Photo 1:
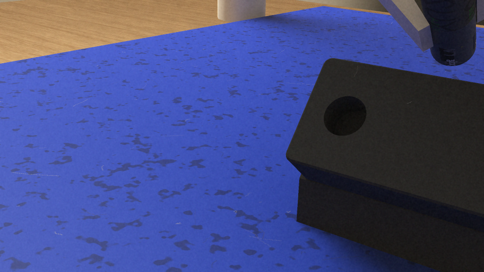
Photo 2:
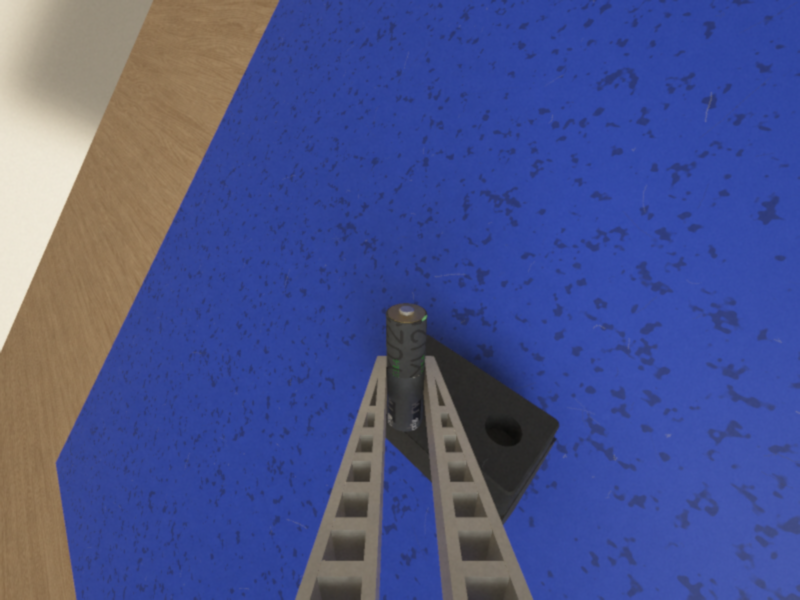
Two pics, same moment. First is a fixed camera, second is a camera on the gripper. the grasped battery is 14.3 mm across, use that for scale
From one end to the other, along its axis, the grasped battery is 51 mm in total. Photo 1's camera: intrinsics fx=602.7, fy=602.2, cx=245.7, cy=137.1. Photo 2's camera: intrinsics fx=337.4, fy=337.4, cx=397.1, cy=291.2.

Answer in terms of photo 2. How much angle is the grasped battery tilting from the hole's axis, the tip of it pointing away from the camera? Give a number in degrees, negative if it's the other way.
-9

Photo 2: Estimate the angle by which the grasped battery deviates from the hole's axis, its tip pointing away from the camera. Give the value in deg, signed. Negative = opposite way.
-9

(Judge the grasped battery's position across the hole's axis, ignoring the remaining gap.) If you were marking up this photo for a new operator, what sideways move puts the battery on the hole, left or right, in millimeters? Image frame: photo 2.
Right, 39.9 mm

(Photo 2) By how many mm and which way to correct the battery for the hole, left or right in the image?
39.9 mm right

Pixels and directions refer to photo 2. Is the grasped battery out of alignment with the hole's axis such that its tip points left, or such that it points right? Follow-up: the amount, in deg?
4 degrees right

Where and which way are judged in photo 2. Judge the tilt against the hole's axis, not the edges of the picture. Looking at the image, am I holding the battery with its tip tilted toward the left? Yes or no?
No

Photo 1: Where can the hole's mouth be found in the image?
(344,115)

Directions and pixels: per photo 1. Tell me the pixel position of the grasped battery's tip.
(452,46)

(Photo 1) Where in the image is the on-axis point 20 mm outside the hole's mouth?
(327,89)

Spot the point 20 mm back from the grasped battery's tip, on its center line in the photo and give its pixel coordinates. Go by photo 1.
(450,19)

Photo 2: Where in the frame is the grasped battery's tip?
(404,417)

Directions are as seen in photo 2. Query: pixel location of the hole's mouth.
(503,429)

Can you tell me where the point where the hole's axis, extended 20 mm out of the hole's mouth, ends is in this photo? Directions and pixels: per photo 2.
(513,400)

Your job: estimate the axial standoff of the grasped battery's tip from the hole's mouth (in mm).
7.3

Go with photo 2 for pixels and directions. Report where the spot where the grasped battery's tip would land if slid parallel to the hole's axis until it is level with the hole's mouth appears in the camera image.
(404,427)

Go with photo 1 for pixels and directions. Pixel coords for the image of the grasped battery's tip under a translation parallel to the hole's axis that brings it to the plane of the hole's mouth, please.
(455,57)

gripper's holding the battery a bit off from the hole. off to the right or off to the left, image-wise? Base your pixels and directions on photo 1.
to the right

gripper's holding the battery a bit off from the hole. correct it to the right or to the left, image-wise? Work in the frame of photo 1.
to the left
